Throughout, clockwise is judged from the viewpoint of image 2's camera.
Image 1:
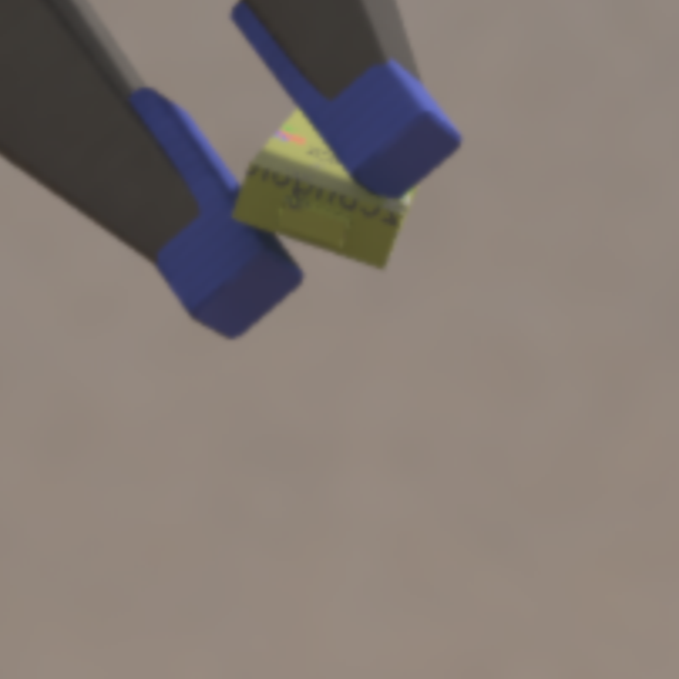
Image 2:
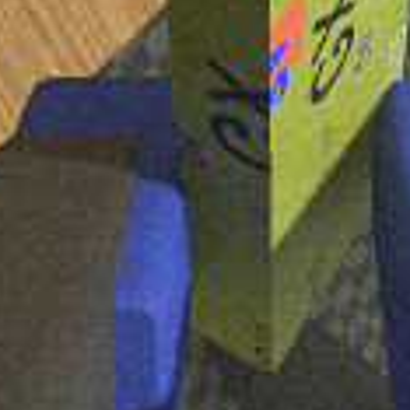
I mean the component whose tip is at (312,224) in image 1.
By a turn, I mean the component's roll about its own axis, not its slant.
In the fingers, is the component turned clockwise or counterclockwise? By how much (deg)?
clockwise, 30 deg
